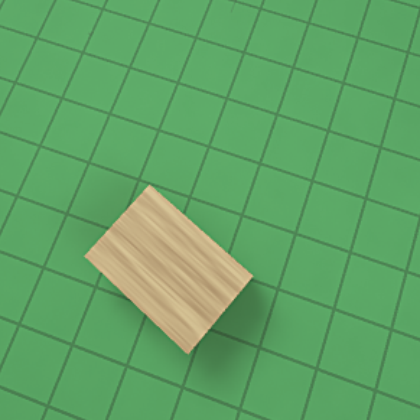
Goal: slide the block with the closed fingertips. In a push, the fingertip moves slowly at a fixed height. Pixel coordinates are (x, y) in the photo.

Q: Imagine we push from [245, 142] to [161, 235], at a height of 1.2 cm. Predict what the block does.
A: It slides, and turns counterclockwise by about 15° (seen from above).
